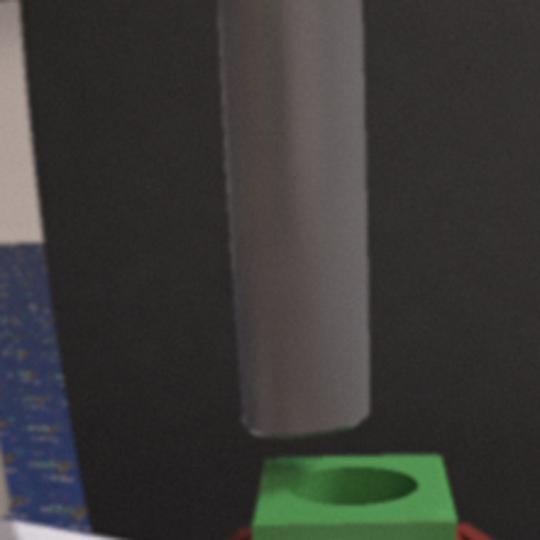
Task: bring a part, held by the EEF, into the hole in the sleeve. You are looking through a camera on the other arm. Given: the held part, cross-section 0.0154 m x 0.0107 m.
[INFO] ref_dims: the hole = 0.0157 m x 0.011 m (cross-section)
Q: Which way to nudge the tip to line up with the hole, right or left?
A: Right
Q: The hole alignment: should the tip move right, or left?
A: Right
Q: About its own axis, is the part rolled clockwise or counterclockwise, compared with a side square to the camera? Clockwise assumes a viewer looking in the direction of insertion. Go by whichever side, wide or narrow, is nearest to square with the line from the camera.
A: Counterclockwise
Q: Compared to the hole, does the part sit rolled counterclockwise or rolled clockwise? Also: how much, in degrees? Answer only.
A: 20° counterclockwise
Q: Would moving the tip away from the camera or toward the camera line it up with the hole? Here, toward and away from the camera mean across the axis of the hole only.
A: Toward
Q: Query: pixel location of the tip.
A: (307, 422)
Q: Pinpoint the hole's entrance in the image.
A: (353, 485)
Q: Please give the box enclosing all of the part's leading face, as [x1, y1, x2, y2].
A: [251, 408, 362, 438]
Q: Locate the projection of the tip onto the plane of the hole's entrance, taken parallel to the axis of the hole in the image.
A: (310, 475)
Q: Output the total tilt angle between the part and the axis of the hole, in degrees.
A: 0
